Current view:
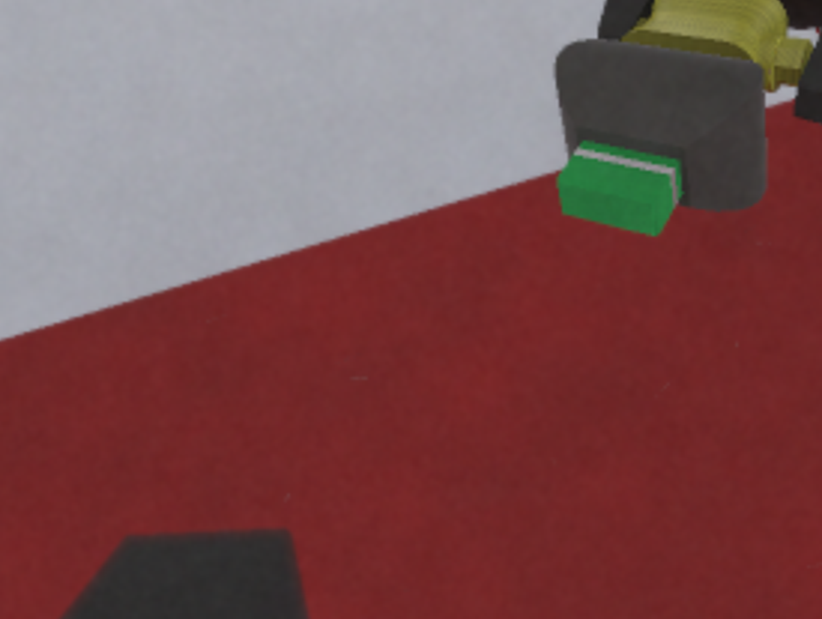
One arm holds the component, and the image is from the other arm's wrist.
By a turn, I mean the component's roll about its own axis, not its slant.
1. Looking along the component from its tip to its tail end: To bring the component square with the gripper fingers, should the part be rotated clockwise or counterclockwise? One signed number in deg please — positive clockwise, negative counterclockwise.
7.2

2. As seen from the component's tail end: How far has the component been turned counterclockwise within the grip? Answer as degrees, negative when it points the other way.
-7.2

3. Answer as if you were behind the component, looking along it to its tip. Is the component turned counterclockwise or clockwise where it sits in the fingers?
Clockwise

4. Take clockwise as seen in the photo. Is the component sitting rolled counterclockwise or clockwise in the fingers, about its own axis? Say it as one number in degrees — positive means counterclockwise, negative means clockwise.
7.2
